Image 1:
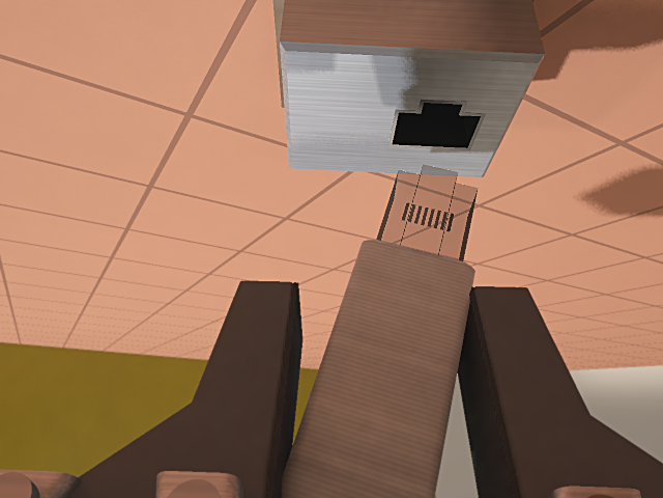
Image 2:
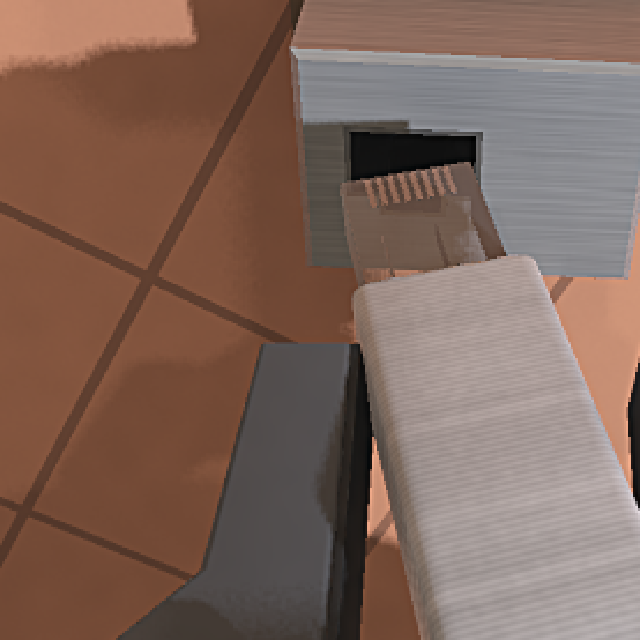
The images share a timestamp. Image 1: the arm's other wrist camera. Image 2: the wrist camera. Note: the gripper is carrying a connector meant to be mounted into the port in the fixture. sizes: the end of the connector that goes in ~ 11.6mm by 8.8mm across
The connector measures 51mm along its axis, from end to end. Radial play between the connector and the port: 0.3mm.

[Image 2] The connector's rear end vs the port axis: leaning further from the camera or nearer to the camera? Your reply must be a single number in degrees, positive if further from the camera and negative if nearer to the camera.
3

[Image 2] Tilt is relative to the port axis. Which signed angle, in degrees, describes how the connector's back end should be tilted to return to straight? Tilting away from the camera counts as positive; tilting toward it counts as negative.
-3°

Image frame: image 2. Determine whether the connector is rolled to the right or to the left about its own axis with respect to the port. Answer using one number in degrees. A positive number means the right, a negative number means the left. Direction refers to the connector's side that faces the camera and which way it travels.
-3

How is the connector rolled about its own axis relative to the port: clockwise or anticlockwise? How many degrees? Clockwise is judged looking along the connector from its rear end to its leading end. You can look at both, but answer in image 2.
anticlockwise, 3°

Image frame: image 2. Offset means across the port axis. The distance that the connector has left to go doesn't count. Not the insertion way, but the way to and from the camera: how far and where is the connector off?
2.9 mm too close to the camera

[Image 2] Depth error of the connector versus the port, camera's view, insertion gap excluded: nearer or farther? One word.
nearer
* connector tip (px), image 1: (434, 192)
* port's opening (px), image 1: (434, 130)
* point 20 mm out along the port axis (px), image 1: (444, 244)
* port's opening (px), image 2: (413, 164)
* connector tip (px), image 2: (406, 198)
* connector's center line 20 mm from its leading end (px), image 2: (460, 366)
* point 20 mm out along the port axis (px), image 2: (397, 301)
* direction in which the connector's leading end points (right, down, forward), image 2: [-0.27, -0.66, 0.70]
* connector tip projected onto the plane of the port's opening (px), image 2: (413, 139)
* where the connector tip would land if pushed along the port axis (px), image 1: (430, 143)
